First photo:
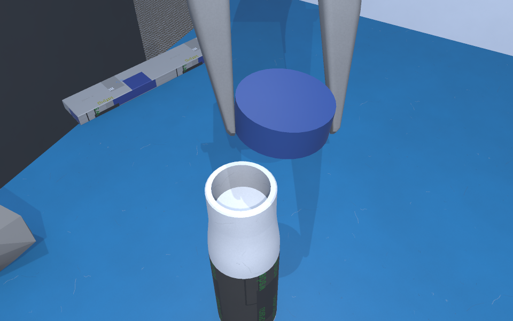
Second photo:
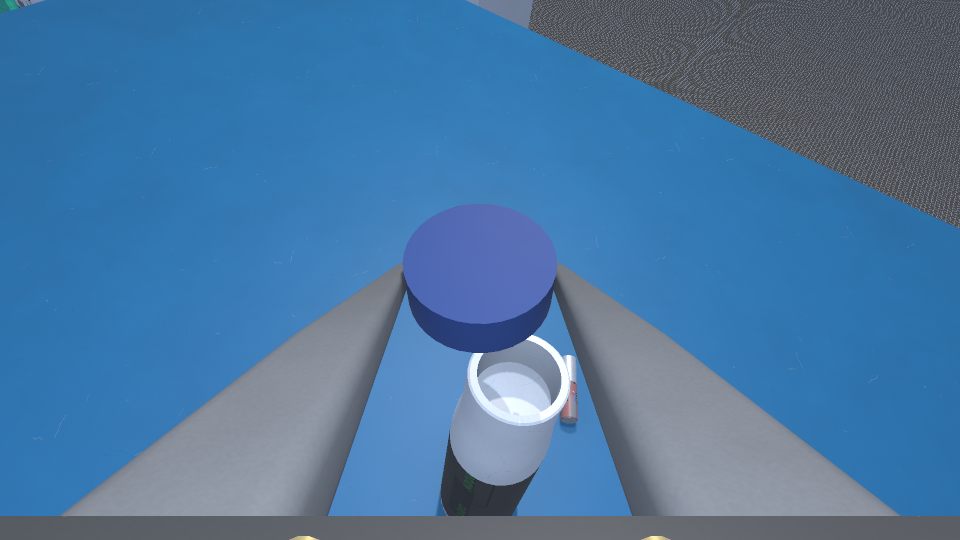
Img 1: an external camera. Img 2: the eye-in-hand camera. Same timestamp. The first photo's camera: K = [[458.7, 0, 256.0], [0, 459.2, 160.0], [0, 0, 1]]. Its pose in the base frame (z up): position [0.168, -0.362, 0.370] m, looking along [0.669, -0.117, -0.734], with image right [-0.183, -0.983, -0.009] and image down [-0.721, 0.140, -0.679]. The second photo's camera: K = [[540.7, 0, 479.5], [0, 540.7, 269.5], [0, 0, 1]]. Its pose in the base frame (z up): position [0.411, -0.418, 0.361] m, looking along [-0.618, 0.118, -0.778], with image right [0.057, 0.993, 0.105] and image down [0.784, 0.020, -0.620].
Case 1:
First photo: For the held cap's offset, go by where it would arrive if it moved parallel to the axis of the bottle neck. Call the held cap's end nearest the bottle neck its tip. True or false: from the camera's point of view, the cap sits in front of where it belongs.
True
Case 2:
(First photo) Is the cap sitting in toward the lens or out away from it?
in
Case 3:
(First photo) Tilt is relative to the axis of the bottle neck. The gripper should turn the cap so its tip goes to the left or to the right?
So the tip goes to the right.
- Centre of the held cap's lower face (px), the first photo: (281, 125)
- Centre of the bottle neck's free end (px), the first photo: (240, 187)
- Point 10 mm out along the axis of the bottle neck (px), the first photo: (240, 174)
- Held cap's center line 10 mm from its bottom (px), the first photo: (284, 107)
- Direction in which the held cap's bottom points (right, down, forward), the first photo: [-0.09, 0.69, 0.72]
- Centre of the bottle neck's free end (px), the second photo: (519, 375)
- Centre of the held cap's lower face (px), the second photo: (479, 290)
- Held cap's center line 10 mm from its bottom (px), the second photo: (479, 270)
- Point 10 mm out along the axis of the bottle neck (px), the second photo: (524, 361)
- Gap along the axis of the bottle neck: 45 mm
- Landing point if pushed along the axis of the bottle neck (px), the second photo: (467, 363)
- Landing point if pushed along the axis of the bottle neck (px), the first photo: (278, 188)
